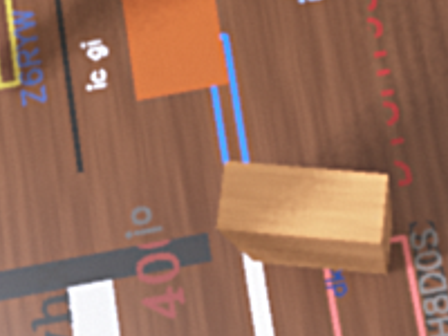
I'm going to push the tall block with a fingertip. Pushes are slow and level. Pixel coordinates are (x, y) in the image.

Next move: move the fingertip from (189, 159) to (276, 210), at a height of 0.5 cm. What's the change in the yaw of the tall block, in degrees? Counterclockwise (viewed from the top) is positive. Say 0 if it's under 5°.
0
